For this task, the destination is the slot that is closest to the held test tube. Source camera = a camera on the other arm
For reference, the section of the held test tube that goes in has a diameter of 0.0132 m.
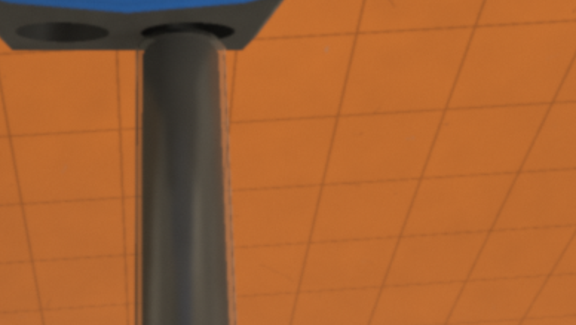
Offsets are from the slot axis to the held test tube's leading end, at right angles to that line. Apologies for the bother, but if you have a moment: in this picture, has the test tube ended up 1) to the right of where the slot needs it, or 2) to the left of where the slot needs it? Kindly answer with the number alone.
2
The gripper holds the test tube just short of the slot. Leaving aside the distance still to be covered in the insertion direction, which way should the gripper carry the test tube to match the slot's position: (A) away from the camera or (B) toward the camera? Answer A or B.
B
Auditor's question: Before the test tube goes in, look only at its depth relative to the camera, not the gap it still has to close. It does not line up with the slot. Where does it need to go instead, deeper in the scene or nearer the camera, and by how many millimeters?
Nearer the camera, 2.1 mm
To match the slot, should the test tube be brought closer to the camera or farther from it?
Closer
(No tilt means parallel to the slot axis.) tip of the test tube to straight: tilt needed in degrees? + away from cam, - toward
-14°
